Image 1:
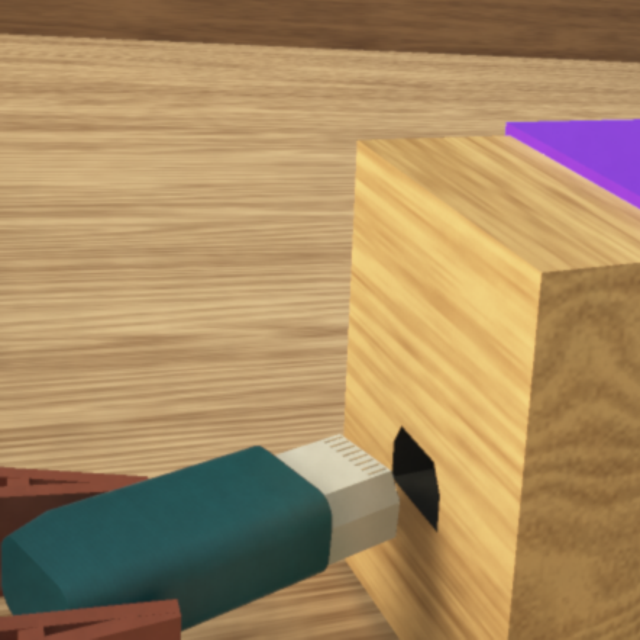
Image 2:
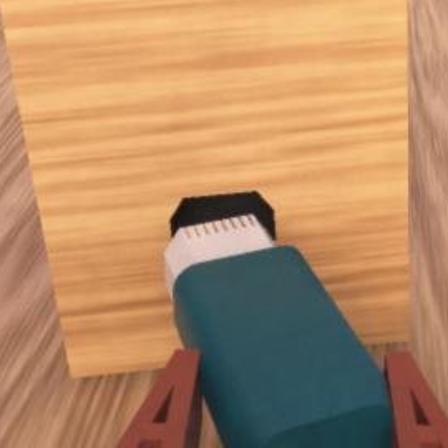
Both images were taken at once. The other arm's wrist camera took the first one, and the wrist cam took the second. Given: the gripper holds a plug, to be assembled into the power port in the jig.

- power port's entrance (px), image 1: [415, 473]
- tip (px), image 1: [363, 480]
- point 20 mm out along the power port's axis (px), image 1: [297, 497]
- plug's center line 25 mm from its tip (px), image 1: [224, 531]
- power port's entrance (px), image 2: [222, 220]
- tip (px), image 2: [216, 246]
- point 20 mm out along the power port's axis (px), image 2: [223, 283]
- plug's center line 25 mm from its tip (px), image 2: [260, 328]
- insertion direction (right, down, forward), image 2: [-0.11, -0.37, 0.92]
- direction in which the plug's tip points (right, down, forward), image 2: [-0.38, -0.33, 0.86]
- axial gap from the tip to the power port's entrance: 8.7 mm
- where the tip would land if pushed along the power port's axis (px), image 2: [216, 220]
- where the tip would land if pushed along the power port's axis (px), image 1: [412, 470]

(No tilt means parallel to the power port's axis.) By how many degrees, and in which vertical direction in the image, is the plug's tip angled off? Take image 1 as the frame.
8° up

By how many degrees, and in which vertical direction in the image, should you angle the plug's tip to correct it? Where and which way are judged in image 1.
8° down

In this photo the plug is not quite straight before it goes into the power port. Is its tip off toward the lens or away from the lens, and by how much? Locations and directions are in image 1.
Away from the lens, 14°

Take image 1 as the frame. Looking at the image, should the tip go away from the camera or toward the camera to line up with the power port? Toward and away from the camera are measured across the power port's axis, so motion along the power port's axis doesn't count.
toward

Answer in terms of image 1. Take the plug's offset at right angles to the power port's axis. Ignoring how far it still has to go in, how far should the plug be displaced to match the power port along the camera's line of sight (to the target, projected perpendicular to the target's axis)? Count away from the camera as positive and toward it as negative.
-1.0 mm

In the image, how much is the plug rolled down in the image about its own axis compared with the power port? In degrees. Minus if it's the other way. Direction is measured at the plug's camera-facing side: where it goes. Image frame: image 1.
4

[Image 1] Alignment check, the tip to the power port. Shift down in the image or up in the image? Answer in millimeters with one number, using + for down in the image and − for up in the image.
0.6

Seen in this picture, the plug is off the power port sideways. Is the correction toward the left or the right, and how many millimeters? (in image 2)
Toward the right, 1.2 mm

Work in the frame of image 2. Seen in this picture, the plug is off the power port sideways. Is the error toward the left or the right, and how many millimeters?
Toward the left, 1.2 mm
